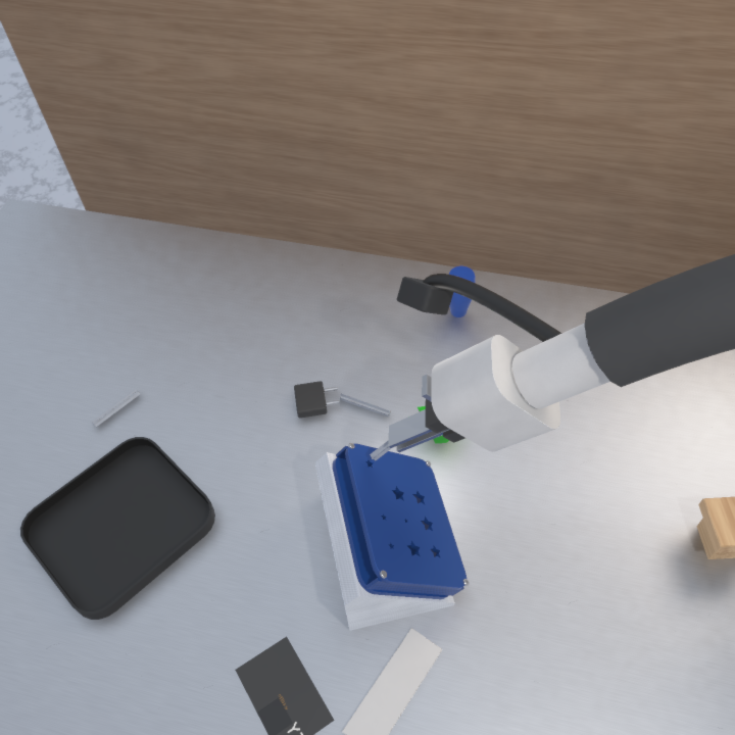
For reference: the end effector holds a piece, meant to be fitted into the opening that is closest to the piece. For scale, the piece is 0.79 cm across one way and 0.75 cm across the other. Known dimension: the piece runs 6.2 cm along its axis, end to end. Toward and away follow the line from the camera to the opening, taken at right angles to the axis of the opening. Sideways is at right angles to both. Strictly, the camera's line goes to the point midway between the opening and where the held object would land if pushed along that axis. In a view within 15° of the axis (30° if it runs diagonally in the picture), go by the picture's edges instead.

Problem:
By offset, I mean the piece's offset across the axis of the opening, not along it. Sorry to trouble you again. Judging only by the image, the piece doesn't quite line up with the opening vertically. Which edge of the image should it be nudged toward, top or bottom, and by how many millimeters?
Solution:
Bottom, 2.6 mm
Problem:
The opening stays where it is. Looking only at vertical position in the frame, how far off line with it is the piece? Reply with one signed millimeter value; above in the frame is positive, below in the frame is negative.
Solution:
+2.6 mm
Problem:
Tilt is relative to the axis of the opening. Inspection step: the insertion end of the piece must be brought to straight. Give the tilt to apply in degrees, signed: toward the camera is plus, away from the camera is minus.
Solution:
-7°
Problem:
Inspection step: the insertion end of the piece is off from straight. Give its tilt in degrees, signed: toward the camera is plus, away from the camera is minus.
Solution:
7°
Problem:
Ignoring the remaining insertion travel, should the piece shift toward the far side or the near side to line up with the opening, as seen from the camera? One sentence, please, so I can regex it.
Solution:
It should shift toward the far side.
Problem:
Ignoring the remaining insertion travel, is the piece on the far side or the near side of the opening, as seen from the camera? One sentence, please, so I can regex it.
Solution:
It is on the near side.
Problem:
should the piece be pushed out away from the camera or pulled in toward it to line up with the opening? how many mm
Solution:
pushed out away from the camera, 2.5 mm
